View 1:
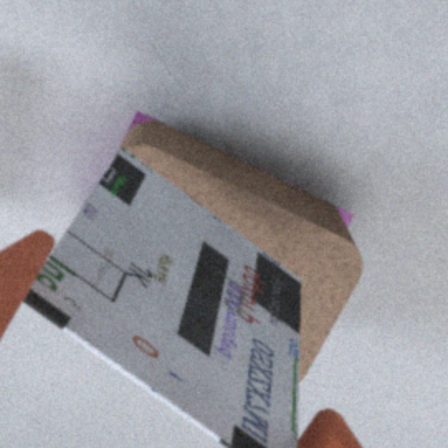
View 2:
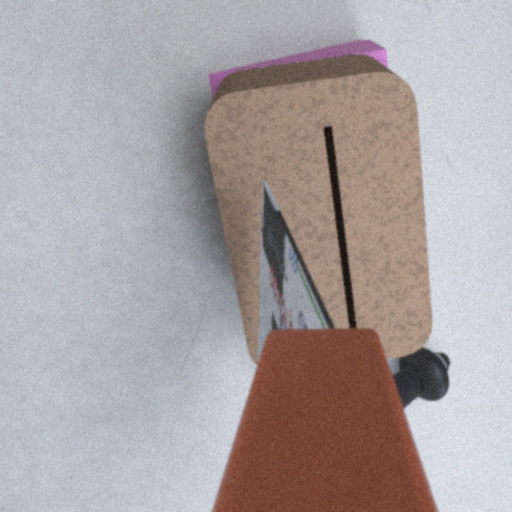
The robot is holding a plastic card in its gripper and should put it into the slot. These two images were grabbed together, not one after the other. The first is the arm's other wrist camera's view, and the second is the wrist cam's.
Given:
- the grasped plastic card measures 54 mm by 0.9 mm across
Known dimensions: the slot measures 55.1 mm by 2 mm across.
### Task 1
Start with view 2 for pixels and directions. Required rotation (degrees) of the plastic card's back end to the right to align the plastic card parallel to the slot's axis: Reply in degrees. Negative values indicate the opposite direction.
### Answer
-7

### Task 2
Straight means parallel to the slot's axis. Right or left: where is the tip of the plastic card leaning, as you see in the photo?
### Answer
left

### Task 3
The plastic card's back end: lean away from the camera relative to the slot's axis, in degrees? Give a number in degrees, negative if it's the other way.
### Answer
2

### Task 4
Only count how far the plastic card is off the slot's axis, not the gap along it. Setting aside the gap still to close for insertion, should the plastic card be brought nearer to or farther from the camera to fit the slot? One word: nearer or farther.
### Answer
nearer

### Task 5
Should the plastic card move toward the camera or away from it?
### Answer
toward

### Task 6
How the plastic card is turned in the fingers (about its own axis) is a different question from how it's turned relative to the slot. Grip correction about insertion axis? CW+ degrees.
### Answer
-4°

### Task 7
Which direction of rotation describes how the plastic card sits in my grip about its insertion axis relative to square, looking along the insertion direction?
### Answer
Clockwise

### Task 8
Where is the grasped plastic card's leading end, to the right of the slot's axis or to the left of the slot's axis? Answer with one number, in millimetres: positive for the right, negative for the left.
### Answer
-20.1

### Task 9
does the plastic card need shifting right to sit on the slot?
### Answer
yes

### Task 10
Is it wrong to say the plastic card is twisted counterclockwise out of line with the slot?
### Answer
Yes
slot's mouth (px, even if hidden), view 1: [196, 279]
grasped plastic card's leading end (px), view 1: [211, 214]
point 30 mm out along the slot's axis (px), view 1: [194, 321]
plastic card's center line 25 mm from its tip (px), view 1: [200, 253]
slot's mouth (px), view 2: [342, 243]
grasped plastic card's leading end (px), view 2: [261, 299]
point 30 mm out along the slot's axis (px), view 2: [358, 296]
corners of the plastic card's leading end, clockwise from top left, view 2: [262, 187], [266, 187], [260, 396], [256, 396]
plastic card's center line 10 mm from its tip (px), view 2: [267, 320]
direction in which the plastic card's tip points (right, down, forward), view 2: [-0.22, -0.44, 0.87]
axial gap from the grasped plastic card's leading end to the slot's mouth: 12.0 mm
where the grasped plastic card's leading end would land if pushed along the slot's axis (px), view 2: [261, 278]
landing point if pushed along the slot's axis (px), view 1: [211, 202]

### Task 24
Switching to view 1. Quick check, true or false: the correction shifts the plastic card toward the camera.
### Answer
False

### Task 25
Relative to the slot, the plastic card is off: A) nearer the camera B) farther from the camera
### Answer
A
